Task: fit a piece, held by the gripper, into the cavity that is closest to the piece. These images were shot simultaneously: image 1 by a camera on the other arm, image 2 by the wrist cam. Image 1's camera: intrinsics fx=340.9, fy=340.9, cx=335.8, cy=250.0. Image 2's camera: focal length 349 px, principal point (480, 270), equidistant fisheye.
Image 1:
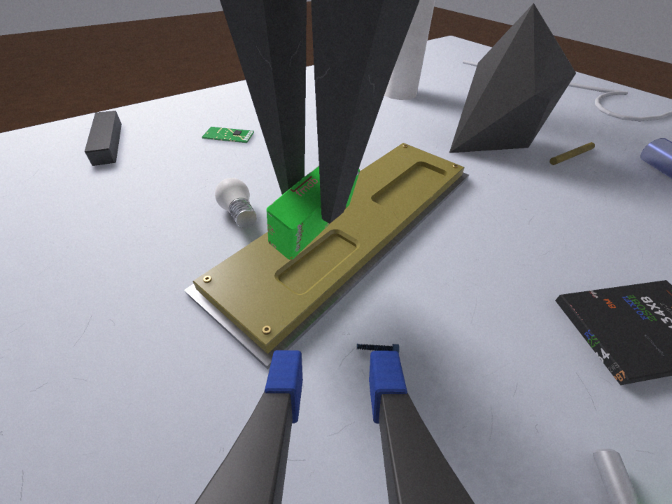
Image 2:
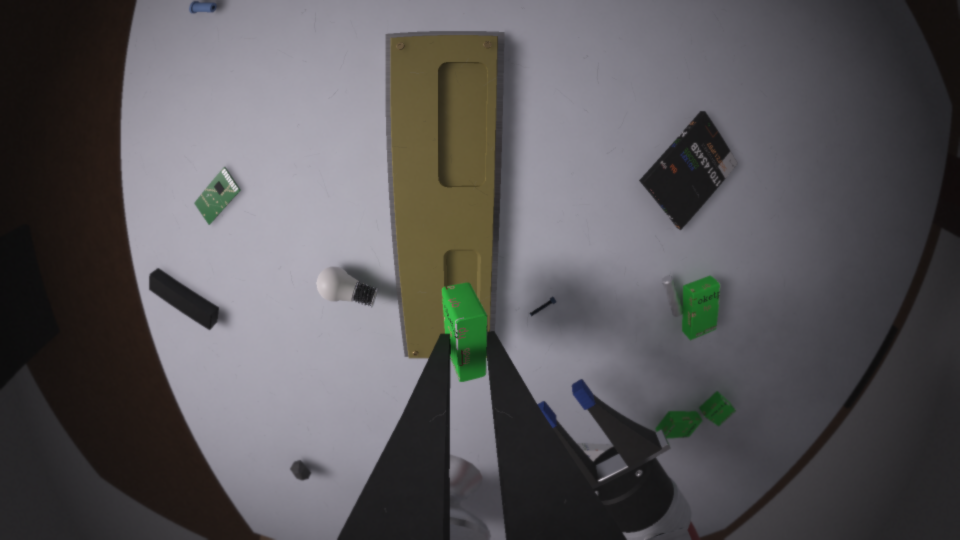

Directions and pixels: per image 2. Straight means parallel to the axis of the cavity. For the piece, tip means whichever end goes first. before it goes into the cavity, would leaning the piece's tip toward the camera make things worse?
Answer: yes

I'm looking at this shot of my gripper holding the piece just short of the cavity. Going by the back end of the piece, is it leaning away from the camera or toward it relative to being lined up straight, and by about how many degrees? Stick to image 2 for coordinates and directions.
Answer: Away from the camera, 8.6°

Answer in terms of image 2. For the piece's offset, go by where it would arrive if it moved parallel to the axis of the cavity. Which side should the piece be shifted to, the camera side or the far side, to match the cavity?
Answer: The camera side, 3.1 mm.

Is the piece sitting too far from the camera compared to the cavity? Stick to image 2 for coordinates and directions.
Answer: Yes

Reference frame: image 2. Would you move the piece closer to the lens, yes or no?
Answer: Yes

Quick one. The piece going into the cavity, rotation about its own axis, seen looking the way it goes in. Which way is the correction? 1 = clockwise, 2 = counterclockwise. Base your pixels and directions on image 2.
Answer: 1

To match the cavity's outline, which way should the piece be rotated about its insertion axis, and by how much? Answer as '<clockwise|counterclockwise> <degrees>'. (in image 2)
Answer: clockwise 2.4

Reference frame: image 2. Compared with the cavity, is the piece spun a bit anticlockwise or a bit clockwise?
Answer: anticlockwise

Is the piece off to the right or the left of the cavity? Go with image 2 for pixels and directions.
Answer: It's off to the left.

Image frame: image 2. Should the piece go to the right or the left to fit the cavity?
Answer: It should go to the right.

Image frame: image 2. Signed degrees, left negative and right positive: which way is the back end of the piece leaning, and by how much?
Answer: +15.9°

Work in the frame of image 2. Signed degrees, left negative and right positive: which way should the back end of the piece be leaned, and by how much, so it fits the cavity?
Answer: -15.9°

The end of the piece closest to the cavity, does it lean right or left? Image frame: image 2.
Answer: It leans left.
